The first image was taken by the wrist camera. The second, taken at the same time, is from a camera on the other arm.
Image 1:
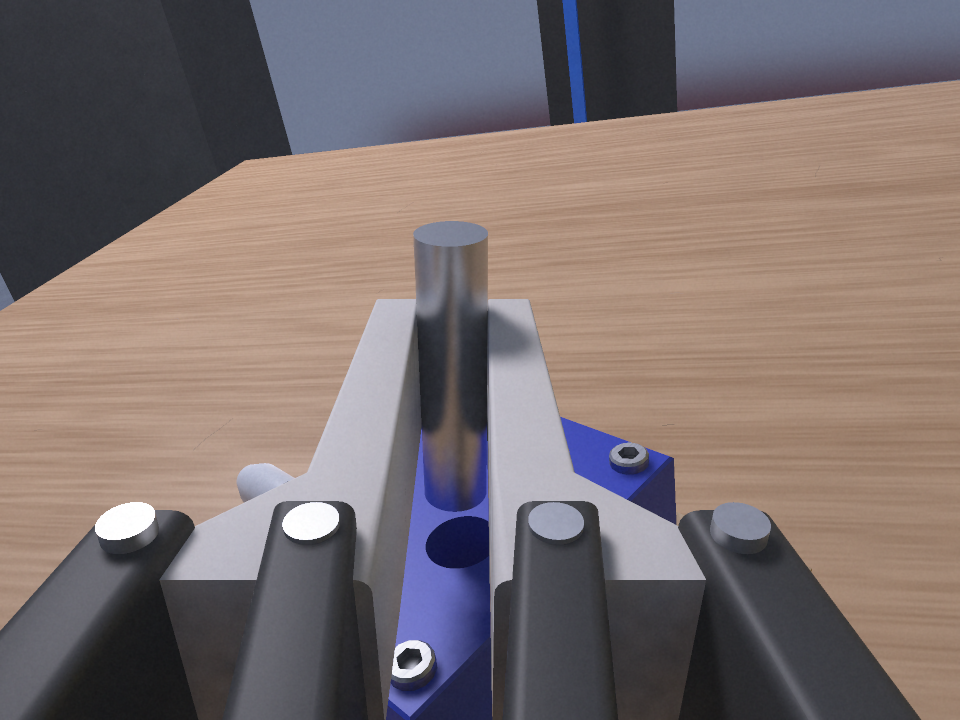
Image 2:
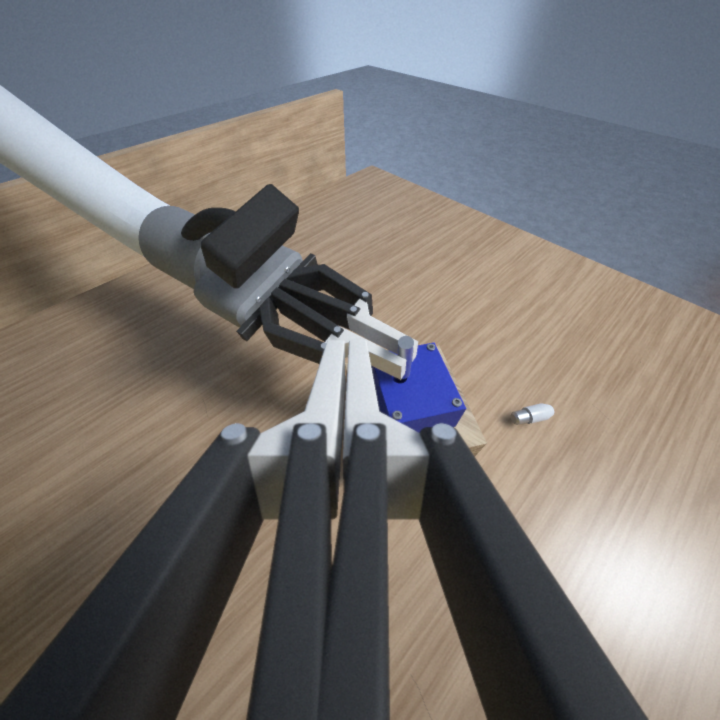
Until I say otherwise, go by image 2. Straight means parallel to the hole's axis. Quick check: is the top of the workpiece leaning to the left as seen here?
Yes.
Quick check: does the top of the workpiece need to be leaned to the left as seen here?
No.
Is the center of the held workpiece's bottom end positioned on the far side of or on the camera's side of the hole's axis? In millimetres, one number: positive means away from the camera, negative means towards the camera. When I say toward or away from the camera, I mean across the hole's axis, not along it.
-1
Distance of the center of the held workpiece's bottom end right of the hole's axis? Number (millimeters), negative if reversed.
2
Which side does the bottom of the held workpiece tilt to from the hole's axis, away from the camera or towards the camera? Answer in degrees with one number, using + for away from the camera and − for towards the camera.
9
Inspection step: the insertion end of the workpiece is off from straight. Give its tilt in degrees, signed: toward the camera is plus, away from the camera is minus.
-9°
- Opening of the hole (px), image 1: x=461, y=541
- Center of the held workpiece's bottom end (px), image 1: x=455, y=491
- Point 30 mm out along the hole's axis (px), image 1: x=426, y=383
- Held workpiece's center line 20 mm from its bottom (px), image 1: x=453, y=382
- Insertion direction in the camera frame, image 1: [0.16, 0.86, 0.48]
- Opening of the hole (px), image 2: x=399, y=376
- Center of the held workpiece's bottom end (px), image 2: x=403, y=372
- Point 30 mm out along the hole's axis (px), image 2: x=404, y=353
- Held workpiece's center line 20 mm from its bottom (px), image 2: x=404, y=359
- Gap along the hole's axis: 8 mm
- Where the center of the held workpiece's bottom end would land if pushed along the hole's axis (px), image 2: x=402, y=378
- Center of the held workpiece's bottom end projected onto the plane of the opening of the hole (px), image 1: x=464, y=530
